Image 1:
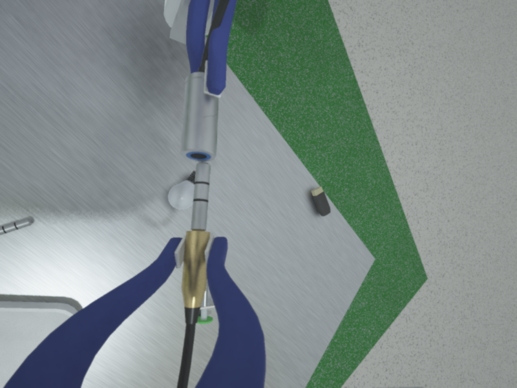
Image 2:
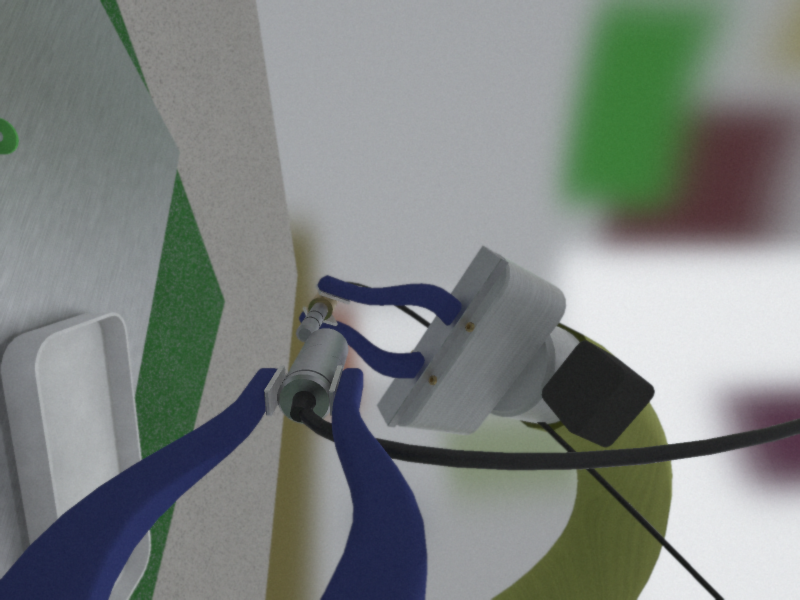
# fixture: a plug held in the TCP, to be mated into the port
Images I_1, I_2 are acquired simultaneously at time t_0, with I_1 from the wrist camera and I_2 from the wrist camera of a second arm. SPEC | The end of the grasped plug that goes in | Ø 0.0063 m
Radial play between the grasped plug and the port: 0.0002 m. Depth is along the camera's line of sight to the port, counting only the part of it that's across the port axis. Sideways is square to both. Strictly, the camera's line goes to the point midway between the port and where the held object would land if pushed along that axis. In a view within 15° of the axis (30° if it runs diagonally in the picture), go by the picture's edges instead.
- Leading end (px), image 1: [203, 163]
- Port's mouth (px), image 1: [198, 156]
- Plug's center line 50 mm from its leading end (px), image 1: [194, 282]
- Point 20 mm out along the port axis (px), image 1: [195, 204]
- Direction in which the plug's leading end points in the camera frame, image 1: [0.03, -0.98, 0.22]
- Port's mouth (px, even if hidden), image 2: [327, 348]
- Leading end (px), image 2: [305, 334]
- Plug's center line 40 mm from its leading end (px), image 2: [324, 302]
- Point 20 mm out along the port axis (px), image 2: [335, 327]
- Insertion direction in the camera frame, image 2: [0.00, 0.28, -0.96]
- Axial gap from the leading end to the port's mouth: 0.0002 m
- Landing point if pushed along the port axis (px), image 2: [304, 335]
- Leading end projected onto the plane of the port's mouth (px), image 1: [203, 163]

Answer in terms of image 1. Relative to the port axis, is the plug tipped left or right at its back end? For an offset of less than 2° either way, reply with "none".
none

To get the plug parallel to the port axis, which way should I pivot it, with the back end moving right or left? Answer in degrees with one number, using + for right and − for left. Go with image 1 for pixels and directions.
1

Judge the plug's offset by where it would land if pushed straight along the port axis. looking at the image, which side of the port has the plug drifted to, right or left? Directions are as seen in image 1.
right

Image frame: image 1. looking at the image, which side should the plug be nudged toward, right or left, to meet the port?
left

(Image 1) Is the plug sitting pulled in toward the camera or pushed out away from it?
Pushed out away from the camera, 8.3 mm.

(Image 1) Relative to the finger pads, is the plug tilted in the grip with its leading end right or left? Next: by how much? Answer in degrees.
Right, 3°

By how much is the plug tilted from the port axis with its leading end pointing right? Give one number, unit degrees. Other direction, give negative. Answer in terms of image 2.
0
